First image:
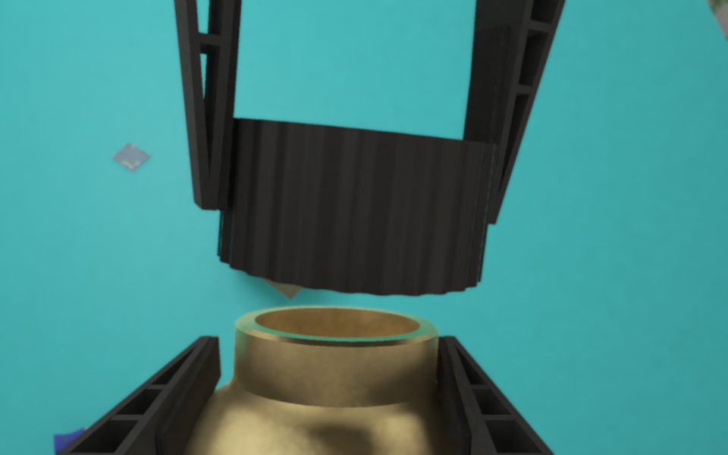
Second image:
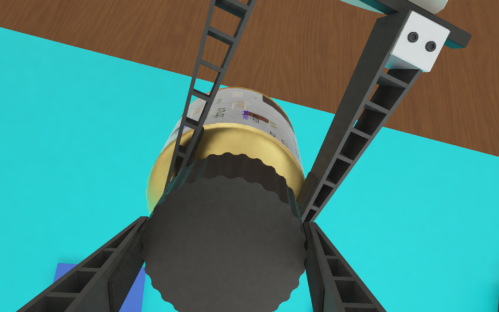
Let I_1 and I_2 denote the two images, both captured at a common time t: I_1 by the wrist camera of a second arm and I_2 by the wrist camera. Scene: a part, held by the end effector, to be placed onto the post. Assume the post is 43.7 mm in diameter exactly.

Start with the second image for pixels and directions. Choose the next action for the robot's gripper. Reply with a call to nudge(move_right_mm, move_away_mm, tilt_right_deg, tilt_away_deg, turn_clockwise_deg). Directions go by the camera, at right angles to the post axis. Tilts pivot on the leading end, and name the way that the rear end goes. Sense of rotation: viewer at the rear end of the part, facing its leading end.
nudge(-2.1, 15.2, 1, 7, 0)
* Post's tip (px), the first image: [337, 320]
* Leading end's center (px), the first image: [350, 262]
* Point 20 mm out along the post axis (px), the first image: [341, 229]
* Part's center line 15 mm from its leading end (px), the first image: [357, 184]
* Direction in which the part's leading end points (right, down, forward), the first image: [-0.10, 0.99, 0.14]
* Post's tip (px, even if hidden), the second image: [222, 232]
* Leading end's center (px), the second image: [229, 219]
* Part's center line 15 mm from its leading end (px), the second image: [226, 239]
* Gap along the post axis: 14.1 mm
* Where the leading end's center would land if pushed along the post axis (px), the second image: [232, 200]
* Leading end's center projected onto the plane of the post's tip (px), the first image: [346, 335]
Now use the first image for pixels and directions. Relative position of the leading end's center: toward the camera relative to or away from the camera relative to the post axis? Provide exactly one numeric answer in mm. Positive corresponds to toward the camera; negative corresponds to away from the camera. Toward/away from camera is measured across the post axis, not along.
15.2
